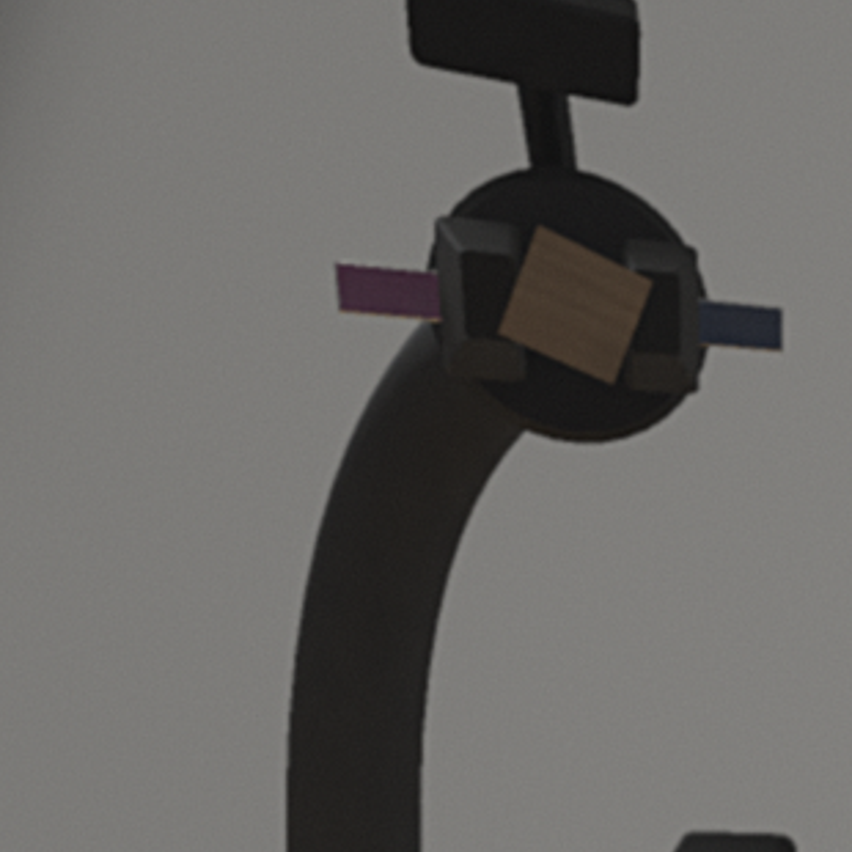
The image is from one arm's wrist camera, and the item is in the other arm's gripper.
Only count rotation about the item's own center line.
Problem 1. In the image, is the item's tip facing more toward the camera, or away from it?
toward
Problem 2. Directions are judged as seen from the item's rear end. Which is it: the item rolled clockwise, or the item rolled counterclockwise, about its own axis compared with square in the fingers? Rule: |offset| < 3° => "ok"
counterclockwise
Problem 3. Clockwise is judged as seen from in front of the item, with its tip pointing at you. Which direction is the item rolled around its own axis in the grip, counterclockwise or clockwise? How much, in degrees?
21° clockwise
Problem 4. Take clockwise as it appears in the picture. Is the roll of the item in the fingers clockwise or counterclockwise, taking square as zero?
clockwise
